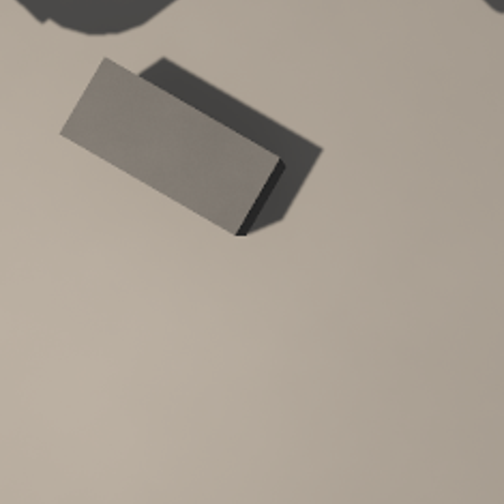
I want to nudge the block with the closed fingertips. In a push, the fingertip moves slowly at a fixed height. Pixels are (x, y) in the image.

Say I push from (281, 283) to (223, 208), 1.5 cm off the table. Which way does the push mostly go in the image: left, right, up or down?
up

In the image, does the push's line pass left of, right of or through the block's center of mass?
Through it

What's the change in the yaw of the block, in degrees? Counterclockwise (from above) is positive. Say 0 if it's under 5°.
0
